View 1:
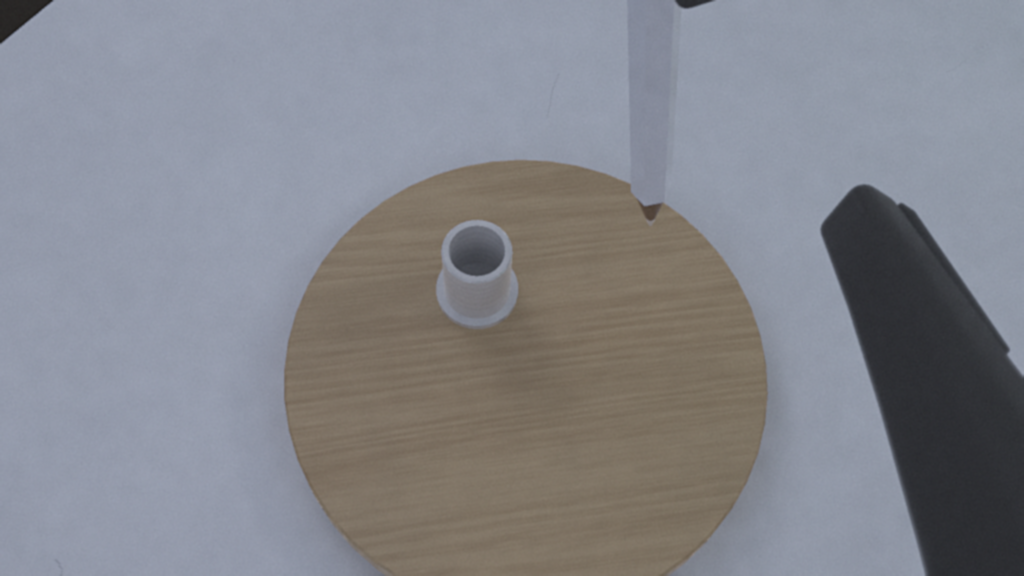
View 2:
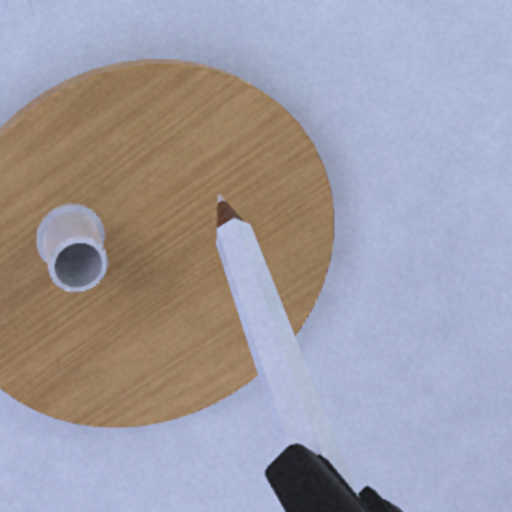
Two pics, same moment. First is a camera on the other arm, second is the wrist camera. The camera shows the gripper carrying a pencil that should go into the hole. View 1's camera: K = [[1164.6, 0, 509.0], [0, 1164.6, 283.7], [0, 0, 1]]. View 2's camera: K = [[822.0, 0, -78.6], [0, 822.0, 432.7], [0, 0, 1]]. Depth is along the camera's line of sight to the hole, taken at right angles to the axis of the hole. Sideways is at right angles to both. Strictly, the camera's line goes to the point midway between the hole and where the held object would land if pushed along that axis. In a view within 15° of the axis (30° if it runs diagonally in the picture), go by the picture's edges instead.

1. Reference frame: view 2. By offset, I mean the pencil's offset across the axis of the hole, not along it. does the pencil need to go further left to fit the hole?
yes

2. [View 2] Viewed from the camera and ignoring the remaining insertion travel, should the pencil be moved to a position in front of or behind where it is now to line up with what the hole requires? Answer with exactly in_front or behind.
behind

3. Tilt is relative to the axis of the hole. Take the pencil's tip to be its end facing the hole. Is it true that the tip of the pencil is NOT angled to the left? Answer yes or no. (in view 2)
yes

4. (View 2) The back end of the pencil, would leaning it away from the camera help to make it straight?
No
